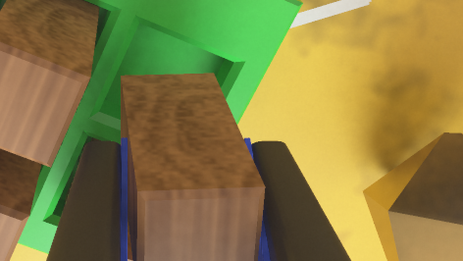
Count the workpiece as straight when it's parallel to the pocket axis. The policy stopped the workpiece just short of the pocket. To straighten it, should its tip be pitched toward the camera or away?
Its tip should be pitched away from the camera.
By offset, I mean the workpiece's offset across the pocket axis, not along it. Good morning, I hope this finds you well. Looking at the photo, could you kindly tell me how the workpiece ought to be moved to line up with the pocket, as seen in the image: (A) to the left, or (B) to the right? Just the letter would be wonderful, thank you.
B
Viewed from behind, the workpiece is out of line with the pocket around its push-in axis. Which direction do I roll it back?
Clockwise
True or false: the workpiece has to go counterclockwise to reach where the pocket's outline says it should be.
False.
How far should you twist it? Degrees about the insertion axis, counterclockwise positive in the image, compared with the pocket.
-23
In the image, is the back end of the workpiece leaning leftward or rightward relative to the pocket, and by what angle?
Rightward, 4°
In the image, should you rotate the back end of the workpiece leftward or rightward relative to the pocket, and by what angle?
Leftward, 4°
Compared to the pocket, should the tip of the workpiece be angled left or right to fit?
Right.
